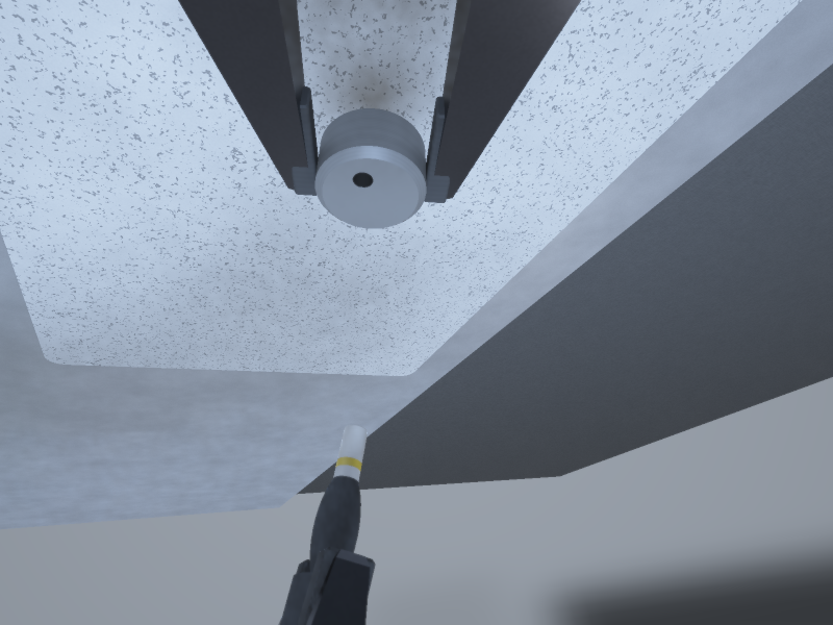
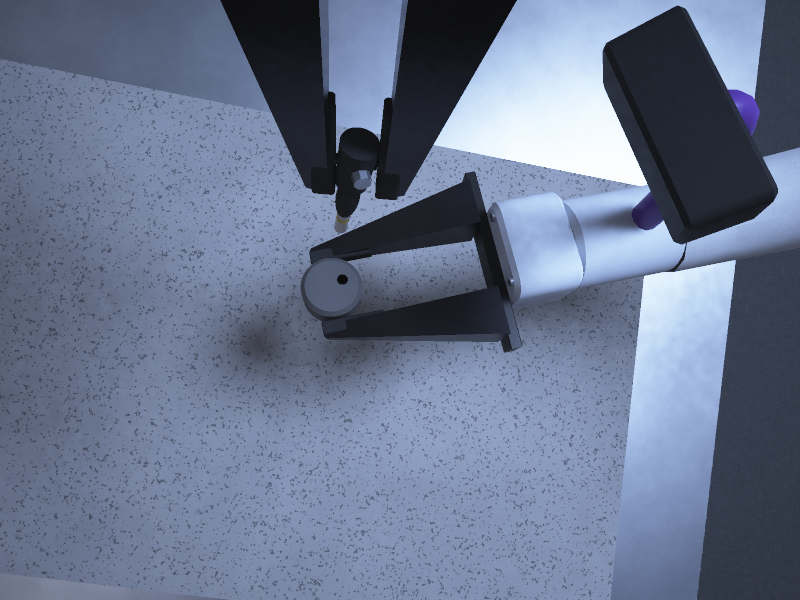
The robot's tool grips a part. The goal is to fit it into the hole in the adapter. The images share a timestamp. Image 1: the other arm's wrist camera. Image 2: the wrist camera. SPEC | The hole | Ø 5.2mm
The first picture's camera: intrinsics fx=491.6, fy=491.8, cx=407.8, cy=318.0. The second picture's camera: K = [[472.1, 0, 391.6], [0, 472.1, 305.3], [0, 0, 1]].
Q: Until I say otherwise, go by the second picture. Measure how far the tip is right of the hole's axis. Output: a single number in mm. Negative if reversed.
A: 0
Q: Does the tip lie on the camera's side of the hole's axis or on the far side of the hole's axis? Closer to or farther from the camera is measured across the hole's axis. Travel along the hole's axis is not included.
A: Camera's side
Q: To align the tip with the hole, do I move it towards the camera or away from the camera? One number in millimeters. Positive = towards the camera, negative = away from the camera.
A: -2
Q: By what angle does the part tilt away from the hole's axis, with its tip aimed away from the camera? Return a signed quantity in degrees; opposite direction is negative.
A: -9
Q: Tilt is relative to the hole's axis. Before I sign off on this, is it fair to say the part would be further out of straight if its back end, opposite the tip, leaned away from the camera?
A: Yes
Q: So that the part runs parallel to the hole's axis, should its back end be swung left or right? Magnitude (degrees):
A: 8° left
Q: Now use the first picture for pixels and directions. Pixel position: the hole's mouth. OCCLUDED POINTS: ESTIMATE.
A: (362, 180)
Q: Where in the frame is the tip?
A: (355, 430)
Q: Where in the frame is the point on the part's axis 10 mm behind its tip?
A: (345, 480)
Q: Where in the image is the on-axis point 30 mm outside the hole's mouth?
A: (356, 272)
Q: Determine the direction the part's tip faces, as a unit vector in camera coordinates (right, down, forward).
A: [0.11, -0.75, 0.65]
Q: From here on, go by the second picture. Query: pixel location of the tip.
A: (340, 228)
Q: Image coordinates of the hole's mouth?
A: (342, 279)
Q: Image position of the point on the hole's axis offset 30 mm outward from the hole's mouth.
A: (341, 258)
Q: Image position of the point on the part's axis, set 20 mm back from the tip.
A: (348, 194)
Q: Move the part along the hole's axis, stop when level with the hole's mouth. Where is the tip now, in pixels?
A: (342, 283)
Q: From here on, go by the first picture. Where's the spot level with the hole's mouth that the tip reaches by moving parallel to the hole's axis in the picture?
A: (370, 182)
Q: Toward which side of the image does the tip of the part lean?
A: Right
